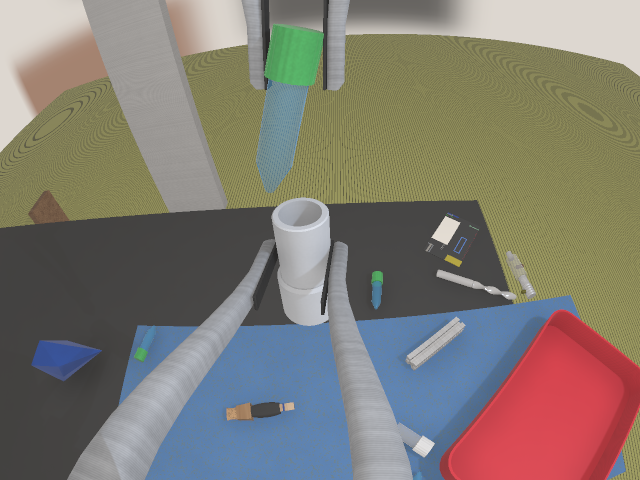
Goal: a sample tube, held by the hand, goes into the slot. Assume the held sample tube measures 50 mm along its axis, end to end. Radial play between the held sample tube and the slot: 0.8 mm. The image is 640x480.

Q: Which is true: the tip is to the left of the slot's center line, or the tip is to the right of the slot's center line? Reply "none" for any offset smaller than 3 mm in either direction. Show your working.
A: Tip at x=269, y=190, slot at x=300, y=212
Gap along the axis ≈ 0.9 mm
Pushed straight in, it lands at x=270, y=193
Its miss has a component of 27.1 px to the left
Scale that way ≈ 3.35 px/mm
Offset = 27.1 / 3.35 = 8.1 mm
=> left
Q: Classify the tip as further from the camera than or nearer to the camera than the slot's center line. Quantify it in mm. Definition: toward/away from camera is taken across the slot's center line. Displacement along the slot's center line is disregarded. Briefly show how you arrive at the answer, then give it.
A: Tip at x=269, y=190, slot at x=300, y=212
Gap along the axis ≈ 0.9 mm
Pushed straight in, it lands at x=270, y=193
Its miss has a component of 23.7 px further from the camera
Scale that way ≈ 1.84 px/mm
Offset = 23.7 / 1.84 = 12.9 mm
=> further, 12.9 mm
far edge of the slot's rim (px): x=297, y=200
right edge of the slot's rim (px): x=321, y=209
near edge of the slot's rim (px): x=302, y=226
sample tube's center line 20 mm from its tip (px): x=279, y=131
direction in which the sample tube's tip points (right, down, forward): [-0.21, 0.77, 0.60]
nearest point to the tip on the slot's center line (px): x=299, y=210
